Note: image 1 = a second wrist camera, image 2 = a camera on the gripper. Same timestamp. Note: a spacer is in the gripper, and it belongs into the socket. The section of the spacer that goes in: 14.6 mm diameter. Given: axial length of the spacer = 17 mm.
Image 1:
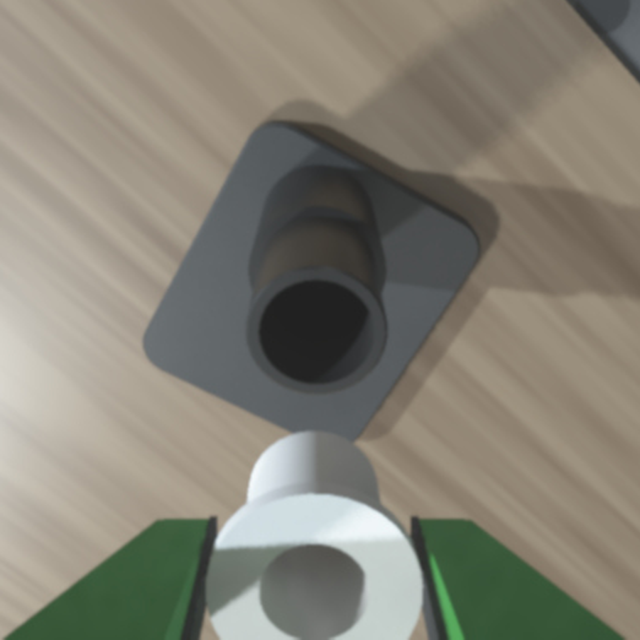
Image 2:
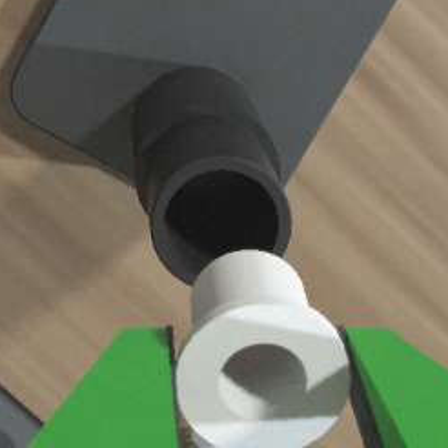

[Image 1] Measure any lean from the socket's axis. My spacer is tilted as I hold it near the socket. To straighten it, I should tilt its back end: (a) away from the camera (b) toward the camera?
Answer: a
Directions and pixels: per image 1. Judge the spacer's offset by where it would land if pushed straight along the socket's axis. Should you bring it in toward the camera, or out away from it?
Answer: In toward the camera
